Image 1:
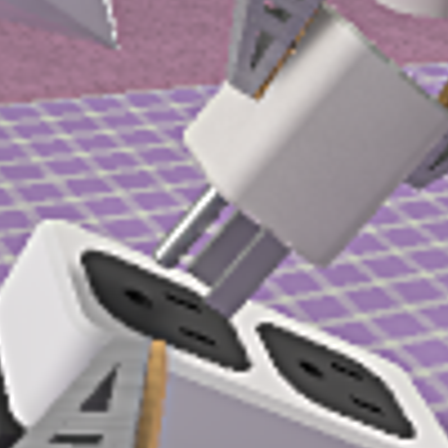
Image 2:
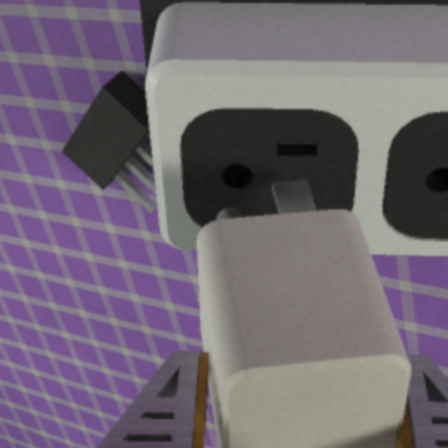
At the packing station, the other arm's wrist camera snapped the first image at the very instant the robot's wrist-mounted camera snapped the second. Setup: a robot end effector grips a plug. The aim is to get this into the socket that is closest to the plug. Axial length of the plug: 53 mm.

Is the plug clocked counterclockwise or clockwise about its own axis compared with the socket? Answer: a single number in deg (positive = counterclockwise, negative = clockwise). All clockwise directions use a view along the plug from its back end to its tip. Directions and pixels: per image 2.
-1
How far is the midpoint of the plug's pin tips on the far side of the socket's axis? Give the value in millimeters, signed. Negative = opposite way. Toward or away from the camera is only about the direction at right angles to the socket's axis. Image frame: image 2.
2.7
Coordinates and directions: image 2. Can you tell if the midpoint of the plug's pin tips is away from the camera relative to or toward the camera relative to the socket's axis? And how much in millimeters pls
away, 2.7 mm
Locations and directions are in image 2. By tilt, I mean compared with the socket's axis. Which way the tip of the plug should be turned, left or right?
It should be turned to the right.
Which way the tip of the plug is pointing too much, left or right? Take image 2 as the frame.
It points too much to the left.
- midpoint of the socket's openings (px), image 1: (166, 309)
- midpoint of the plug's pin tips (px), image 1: (185, 280)
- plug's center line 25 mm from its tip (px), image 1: (277, 173)
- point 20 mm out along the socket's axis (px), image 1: (223, 218)
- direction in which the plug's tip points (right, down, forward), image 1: [-0.66, 0.74, 0.14]
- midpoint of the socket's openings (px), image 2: (268, 176)
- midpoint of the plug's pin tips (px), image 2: (260, 213)
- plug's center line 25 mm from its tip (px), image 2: (283, 305)
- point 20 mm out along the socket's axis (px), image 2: (265, 249)
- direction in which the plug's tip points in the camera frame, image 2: [-0.14, -0.70, 0.70]
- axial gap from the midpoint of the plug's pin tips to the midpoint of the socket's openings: 7.5 mm
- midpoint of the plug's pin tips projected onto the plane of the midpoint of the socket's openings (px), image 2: (262, 187)
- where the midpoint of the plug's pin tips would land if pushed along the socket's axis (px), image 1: (163, 314)
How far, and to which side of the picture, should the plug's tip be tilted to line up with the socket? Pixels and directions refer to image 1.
9° to the right
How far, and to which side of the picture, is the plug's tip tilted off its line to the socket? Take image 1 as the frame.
9° to the left
